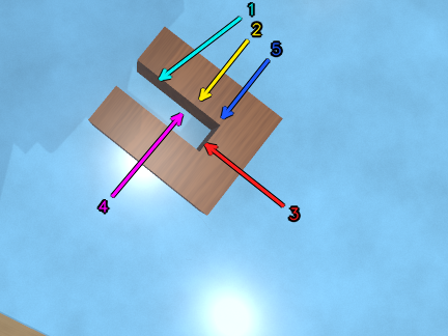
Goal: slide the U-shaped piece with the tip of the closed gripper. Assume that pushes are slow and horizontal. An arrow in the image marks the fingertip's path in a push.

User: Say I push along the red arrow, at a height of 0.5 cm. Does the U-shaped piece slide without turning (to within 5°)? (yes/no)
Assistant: yes
